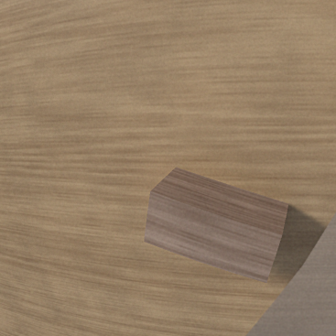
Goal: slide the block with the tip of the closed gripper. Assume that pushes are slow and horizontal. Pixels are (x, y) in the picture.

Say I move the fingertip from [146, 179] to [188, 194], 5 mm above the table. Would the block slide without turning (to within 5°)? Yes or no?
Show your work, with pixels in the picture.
In the picture, it goes mostly right.
The center of mass is at [217, 222]. Projected to the push's height, it's at [224, 211].
The push's line passes through the center of mass.
Pushing right, through the center of mass, slides it with almost no turn.
Answer: Yes
